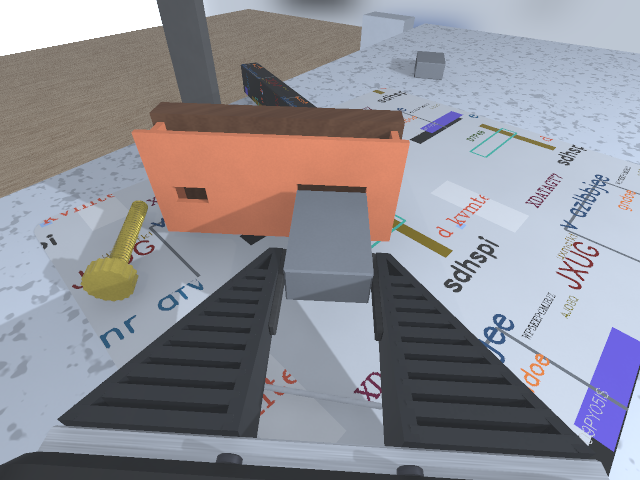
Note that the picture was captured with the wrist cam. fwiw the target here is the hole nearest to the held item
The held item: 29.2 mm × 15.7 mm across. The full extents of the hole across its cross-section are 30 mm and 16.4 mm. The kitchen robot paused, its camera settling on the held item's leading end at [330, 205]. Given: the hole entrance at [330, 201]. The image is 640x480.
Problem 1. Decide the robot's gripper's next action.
It's lined up and straight, so push it straight in.

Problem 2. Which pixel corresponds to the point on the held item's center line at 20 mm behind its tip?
[329, 236]

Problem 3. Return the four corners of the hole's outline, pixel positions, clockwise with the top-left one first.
[296, 184], [366, 187], [362, 217], [297, 214]

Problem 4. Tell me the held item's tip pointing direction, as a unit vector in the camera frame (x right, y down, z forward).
[0.05, -0.68, 0.73]

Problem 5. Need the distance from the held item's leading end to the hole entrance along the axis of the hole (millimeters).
3

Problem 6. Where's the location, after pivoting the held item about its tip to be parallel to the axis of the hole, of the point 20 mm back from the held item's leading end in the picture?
[329, 236]
